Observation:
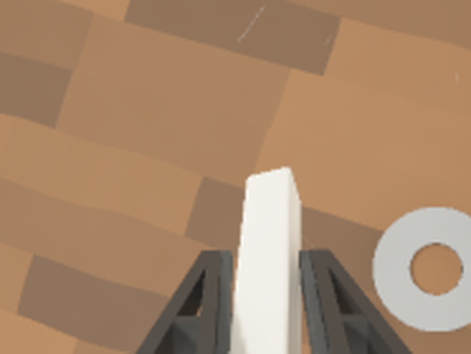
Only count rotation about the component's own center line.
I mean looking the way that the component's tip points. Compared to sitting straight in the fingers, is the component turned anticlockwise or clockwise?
Anticlockwise

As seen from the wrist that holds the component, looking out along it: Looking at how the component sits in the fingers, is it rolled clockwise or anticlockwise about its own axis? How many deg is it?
Anticlockwise, 16°

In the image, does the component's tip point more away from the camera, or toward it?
Away

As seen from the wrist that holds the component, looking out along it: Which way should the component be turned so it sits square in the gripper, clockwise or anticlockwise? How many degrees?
Clockwise, 16°

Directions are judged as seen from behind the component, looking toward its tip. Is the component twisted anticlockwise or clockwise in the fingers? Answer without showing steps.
Anticlockwise
